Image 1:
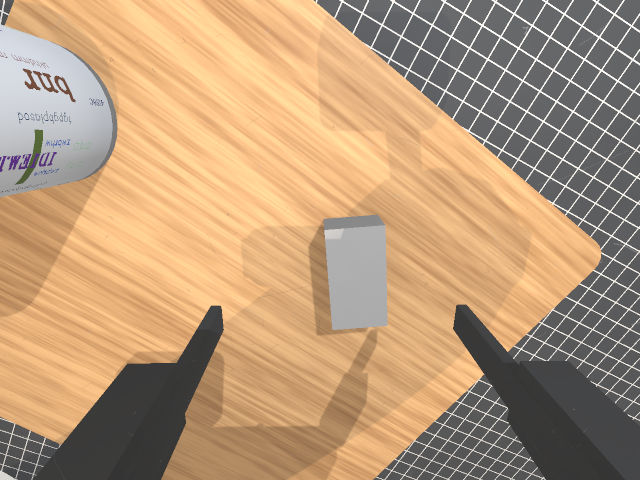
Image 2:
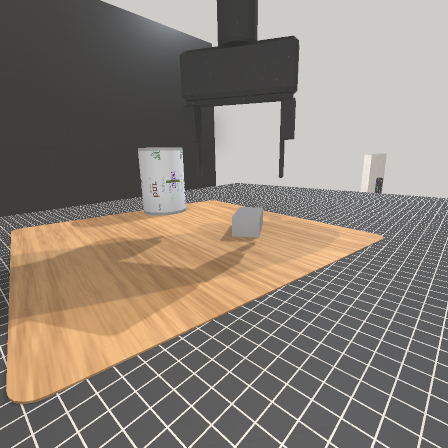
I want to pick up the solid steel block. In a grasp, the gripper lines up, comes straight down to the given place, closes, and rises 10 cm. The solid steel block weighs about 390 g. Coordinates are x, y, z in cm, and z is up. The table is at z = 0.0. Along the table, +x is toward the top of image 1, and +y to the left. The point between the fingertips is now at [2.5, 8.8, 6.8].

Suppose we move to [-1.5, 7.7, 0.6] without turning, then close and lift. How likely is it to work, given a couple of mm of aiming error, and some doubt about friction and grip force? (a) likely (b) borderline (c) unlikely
c

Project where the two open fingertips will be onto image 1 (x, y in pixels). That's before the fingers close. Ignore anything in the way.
[270, 320] and [425, 319]

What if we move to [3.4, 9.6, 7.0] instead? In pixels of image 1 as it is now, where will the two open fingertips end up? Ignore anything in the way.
[200, 302] and [438, 301]

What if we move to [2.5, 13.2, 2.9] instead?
[161, 280] and [346, 279]

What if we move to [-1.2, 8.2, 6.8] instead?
[241, 385] and [454, 384]

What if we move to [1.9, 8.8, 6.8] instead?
[224, 328] and [451, 327]
